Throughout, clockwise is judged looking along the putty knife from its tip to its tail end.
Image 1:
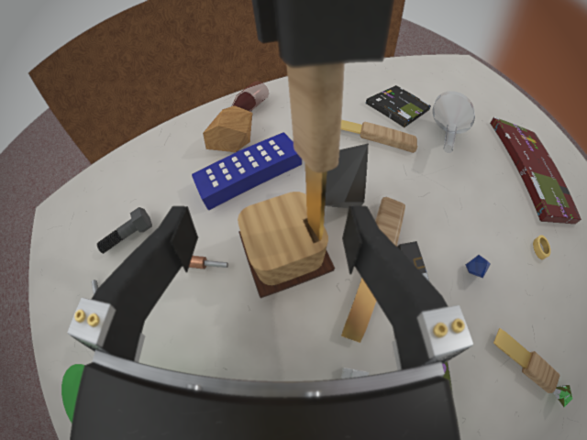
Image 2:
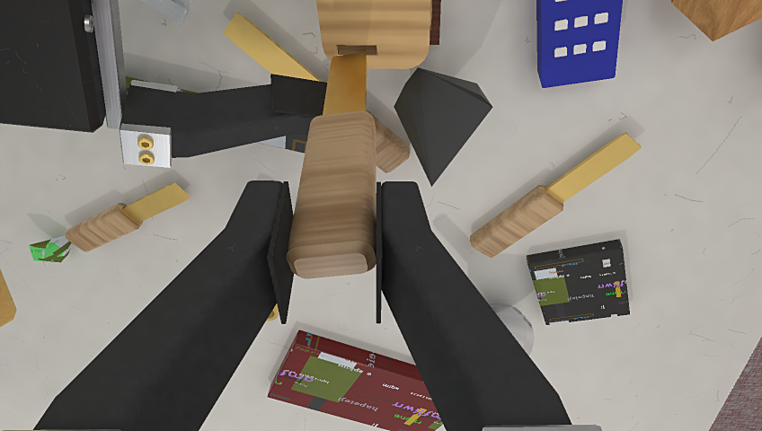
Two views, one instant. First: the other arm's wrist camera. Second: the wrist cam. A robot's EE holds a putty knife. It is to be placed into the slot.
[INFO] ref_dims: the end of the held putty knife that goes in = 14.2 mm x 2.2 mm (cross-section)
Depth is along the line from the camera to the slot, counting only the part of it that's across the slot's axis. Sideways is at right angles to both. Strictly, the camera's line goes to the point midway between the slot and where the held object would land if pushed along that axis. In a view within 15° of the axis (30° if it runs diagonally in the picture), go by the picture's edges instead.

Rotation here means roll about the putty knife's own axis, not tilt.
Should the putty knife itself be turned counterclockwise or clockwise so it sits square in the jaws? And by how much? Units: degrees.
8 degrees counterclockwise
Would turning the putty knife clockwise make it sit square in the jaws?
No
